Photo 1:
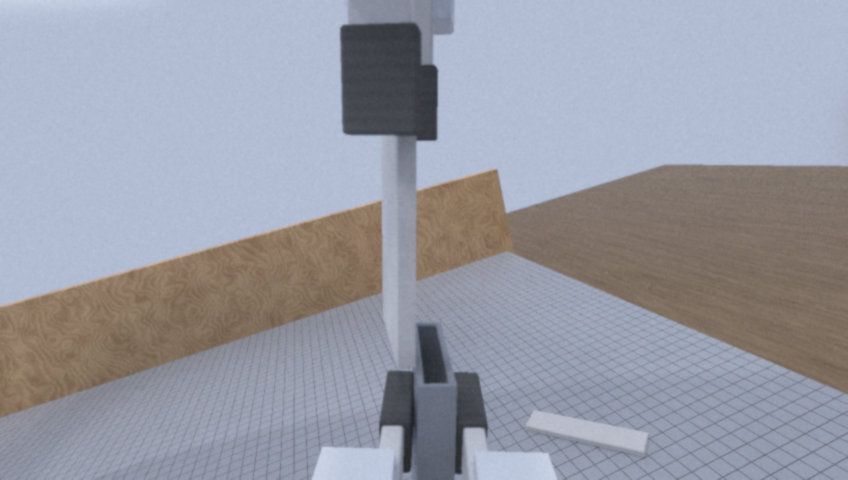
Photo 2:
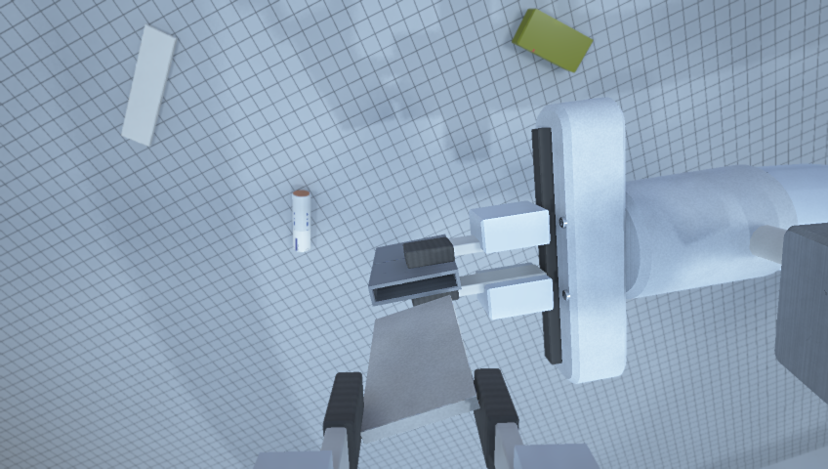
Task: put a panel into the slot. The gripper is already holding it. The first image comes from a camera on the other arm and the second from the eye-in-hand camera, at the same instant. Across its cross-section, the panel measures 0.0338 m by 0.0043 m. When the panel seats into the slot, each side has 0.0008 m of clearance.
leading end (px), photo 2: [413, 311]
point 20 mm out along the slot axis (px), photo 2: [416, 308]

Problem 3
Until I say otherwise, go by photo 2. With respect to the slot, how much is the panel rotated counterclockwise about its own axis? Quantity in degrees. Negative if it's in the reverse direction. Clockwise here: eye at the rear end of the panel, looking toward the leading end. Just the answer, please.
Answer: 8.1

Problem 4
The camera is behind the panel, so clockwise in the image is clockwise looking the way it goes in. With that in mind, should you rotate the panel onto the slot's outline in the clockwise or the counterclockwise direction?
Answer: Rotate it in the clockwise direction.
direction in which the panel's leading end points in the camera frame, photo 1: [-0.01, 0.98, 0.18]
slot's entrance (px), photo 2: [414, 288]
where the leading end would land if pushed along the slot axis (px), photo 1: [397, 346]

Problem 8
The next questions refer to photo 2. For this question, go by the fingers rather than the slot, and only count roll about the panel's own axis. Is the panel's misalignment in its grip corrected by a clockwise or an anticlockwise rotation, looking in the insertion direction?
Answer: Clockwise

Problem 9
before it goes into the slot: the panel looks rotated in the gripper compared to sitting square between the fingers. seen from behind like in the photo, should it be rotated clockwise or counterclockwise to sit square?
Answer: clockwise

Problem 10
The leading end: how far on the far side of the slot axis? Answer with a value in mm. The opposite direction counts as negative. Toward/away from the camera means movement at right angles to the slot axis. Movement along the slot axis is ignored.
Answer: 9.7

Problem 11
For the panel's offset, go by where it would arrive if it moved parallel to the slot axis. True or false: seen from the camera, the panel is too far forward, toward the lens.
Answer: False
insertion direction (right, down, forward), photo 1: [-0.01, 0.98, 0.18]
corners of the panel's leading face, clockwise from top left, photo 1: [382, 317], [396, 317], [415, 367], [398, 369]
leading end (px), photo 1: [397, 339]
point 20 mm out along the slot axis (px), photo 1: [431, 280]
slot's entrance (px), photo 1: [431, 349]
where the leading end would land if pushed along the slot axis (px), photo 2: [413, 309]

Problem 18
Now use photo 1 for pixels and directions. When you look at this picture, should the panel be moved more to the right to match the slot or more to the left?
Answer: right

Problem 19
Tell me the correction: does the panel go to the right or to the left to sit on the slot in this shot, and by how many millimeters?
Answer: To the right, 9.5 millimeters
